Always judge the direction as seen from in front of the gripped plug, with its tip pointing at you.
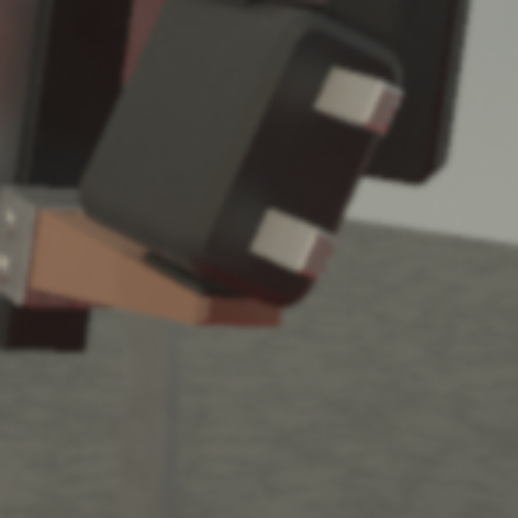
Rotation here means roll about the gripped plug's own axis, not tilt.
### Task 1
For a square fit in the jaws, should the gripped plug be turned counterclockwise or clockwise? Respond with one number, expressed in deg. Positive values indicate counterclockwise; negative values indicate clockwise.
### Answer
+19
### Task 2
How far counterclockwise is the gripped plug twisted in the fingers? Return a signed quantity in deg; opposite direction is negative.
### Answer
-19
